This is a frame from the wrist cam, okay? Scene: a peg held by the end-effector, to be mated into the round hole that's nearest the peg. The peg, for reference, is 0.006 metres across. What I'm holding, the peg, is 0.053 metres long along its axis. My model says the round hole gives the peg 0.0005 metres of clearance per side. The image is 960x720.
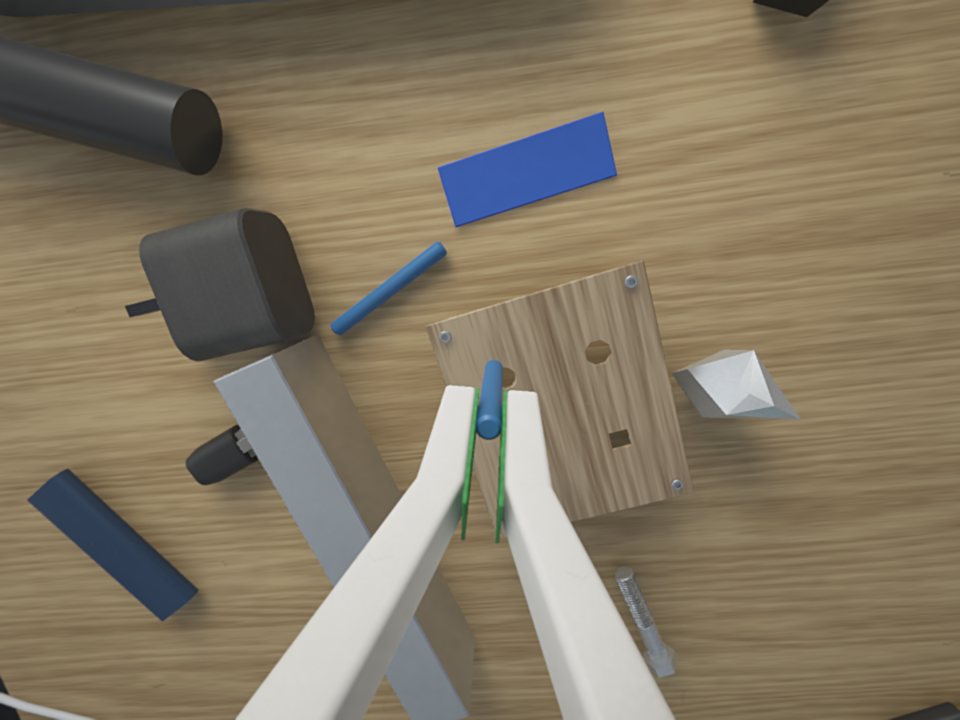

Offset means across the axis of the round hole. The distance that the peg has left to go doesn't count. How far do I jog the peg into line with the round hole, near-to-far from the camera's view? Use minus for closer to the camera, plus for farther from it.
+5 mm
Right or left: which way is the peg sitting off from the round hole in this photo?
left
